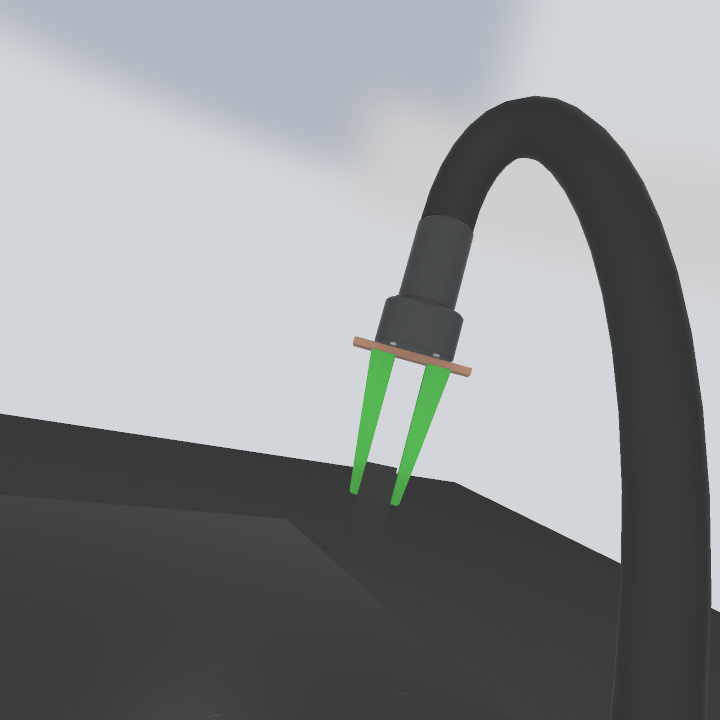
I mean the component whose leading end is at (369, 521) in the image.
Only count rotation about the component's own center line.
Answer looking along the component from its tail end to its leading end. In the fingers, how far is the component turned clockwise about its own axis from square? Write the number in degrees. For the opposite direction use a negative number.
+4.6

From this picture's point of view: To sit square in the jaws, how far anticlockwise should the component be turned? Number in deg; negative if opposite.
-4.6

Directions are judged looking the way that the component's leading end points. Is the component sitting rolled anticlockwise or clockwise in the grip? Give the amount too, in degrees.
Clockwise, 4.6°

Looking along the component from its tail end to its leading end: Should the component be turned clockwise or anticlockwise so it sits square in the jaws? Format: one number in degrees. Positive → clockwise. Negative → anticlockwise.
-4.6
